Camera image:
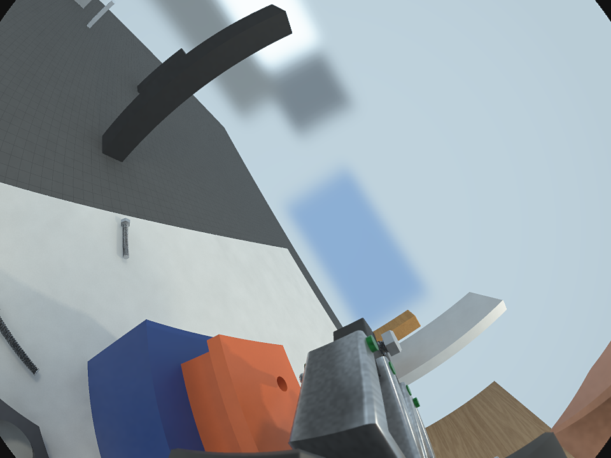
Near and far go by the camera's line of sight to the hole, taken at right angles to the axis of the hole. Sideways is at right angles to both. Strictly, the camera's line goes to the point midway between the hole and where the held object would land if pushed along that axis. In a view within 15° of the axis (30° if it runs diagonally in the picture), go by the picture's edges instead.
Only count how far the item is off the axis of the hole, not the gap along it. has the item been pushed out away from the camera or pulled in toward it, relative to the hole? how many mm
pushed out away from the camera, 2.0 mm
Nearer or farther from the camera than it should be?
farther
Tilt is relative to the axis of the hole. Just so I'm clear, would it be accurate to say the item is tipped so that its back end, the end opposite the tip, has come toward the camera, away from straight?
Yes
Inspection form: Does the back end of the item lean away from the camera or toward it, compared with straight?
The back end leans 4° toward the camera.
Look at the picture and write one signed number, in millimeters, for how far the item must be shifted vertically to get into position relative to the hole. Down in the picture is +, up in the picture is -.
-1.8 mm
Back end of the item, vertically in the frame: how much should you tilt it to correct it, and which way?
4°, up
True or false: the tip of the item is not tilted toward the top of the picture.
False
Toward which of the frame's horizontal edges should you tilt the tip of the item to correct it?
Toward the bottom edge
